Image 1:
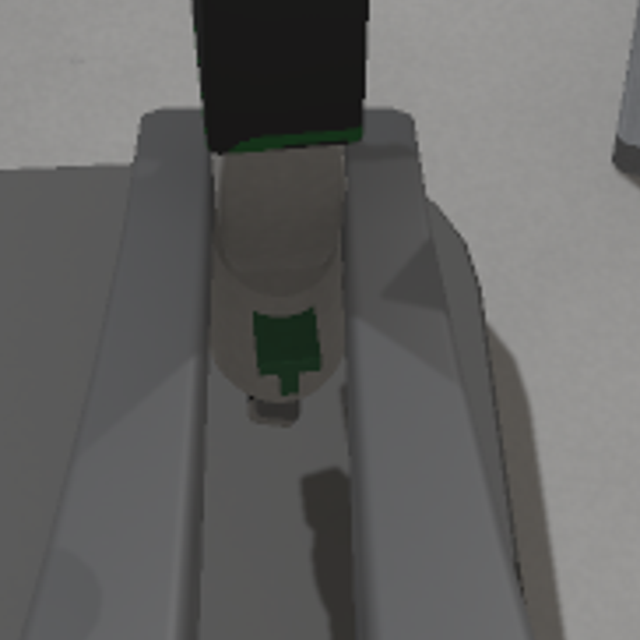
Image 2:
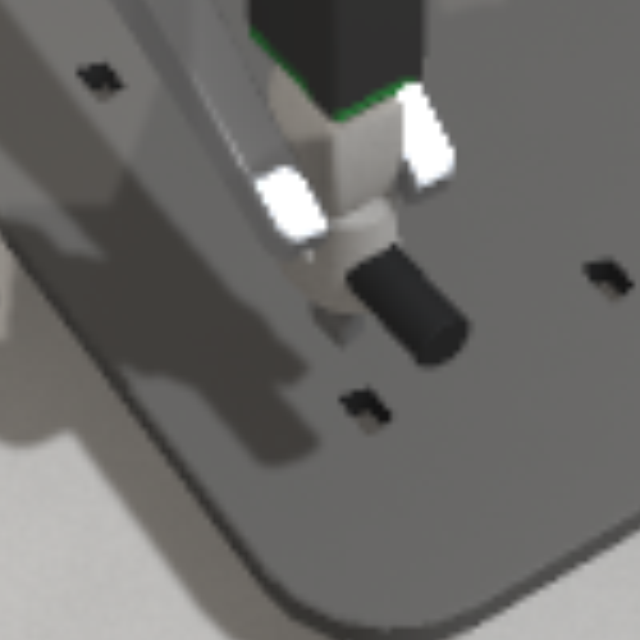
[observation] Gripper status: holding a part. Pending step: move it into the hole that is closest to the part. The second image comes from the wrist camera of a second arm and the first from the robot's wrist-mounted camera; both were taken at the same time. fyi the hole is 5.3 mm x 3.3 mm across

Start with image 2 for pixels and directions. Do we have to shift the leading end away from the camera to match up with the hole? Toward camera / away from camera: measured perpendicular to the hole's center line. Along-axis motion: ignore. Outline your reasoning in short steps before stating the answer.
Image 2: leading end at (338, 325), hole at (367, 410)
Image 1: leading end at (275, 392), hole at (269, 396)
Let g be the gap along the axis, d the offset away from image 2's camera, and s the offset to the right in image 2
s ≈ -2.5 mm
In image 2 it looks 7.5 mm out along the axis: 0.58 g + 0.82 d + 0.01 s = 7.5
In image 1 it looks 0.3 mm out along the axis: 0.52 g - 0.74 d + 0.43 s = 0.3
Solving: g = 7.8 mm, d = 3.6 mm
Final answer: no
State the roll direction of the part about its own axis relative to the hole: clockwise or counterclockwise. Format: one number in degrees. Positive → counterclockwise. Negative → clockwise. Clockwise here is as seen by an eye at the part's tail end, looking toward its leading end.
3
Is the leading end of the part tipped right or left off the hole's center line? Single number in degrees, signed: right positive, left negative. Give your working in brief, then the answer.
Leading end at (338, 325)
30 mm back along its center line: (336, 106)
If it were straight, that would be at (336, 106)
The difference has a component of 0.0 px right
At about 12.15 px/mm, that's 0.0 / 12.15 = 0.0 mm
Its tail end leans asin(0.0 / 30) = 0° that way
Final answer: 0
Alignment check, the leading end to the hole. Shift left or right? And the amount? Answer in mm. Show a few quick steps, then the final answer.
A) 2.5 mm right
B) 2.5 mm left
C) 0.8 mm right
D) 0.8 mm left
Leading end at (338, 325), hole at (367, 410)
Gap along the axis ≈ 7.9 mm
Pushed straight in, it lands at (339, 377)
Its miss has a component of 27.7 px left
Scale that way ≈ 10.96 px/mm
Offset = 27.7 / 10.96 = 2.5 mm
Final answer: A
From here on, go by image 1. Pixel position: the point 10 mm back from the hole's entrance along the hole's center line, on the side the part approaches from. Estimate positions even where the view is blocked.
(269, 322)
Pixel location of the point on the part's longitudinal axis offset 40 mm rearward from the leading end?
(274, 22)
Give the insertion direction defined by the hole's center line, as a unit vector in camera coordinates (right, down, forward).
[0.00, 0.66, 0.75]
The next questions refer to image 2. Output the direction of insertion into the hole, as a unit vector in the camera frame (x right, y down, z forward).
[-0.02, 0.67, 0.74]
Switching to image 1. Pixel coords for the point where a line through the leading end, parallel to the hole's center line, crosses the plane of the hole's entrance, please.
(275, 449)
